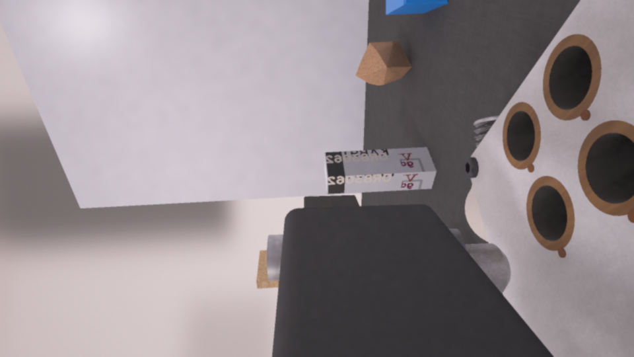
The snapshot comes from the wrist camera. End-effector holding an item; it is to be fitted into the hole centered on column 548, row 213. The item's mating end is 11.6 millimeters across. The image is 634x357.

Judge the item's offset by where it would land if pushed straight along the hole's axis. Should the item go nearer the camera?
Yes
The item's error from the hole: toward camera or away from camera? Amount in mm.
Away from camera, 8.2 mm.
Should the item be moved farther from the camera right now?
No
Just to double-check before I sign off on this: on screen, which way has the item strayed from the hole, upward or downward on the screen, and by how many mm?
Downward, 11.6 mm
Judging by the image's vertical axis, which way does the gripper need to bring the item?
Up
